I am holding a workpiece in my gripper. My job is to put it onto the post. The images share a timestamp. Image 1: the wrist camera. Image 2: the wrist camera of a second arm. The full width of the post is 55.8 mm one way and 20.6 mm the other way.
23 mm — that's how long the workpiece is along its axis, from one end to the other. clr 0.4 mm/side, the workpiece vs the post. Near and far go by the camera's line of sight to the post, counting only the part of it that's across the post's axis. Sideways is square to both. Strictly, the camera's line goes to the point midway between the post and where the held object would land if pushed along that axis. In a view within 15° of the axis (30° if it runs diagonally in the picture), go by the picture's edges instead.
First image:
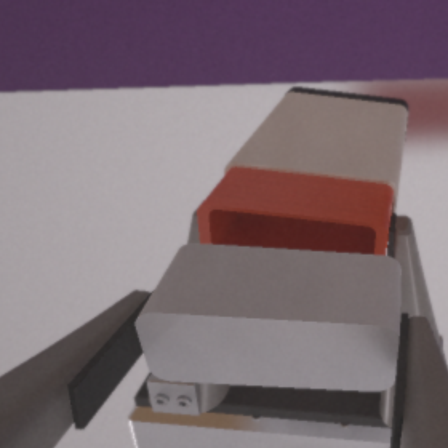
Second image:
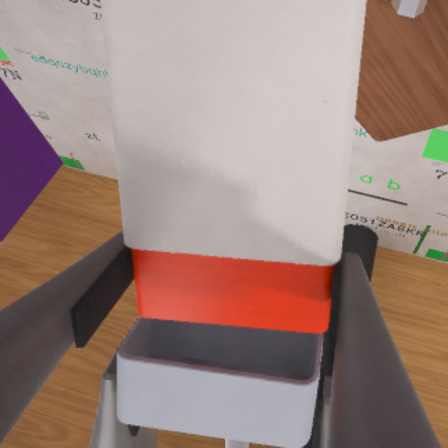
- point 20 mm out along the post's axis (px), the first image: [273, 288]
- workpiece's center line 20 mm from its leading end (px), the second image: [222, 390]
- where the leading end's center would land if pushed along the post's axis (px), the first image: [303, 253]
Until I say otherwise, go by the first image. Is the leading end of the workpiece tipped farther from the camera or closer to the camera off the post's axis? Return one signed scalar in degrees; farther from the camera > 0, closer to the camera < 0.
-4
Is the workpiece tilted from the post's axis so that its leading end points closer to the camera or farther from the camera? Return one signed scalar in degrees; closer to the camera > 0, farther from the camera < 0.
+4
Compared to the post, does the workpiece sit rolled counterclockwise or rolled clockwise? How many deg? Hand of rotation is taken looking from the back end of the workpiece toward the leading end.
counterclockwise, 1°
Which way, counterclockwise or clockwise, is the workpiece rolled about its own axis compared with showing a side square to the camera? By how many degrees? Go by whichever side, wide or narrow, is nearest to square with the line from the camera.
counterclockwise, 13°
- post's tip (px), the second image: [239, 298]
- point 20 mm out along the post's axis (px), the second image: [239, 348]
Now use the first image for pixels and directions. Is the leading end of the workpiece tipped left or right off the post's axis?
left
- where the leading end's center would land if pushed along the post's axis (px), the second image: [226, 305]
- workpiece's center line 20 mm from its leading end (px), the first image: [274, 342]
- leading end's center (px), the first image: [291, 282]
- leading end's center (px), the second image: [226, 339]
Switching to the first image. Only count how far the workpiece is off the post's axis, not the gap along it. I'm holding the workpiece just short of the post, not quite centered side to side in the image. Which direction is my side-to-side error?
Rightward.
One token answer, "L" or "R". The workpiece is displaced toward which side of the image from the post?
R
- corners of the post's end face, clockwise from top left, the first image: [196, 203], [388, 225], [382, 280], [201, 260]
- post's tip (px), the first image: [292, 243]
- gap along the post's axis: 13 mm
